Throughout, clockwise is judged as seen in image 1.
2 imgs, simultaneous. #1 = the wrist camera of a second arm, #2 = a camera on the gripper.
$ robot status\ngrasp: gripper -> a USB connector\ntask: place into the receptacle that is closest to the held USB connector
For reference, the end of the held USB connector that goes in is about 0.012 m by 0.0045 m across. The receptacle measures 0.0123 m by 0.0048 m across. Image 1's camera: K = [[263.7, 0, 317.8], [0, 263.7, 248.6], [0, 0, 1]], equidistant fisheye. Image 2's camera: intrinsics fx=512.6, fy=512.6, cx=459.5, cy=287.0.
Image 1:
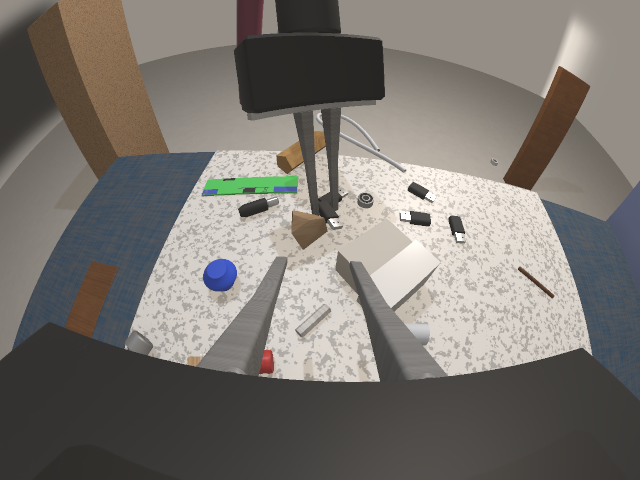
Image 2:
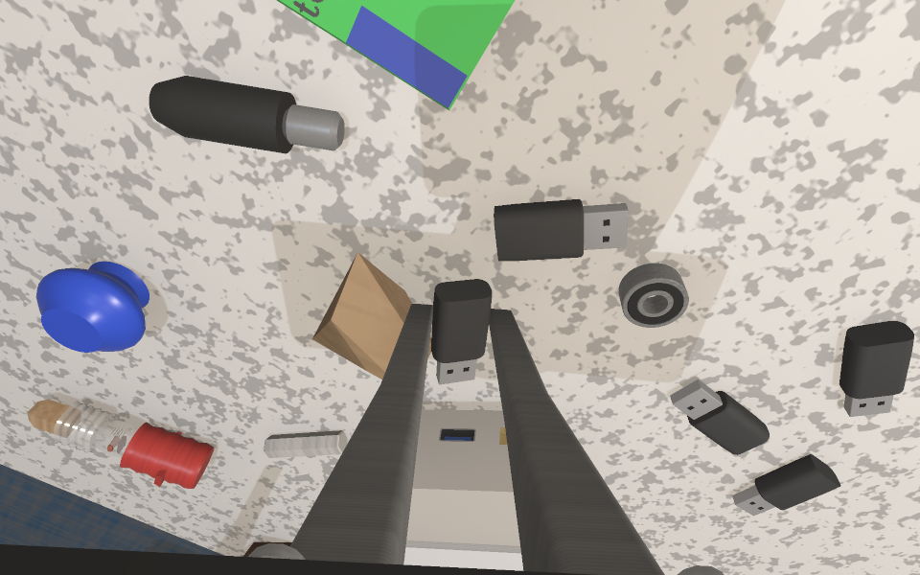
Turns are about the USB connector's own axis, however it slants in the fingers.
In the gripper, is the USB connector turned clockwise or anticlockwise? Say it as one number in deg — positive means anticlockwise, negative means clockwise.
-15
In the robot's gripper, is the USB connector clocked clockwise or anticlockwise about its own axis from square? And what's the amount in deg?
15 deg clockwise
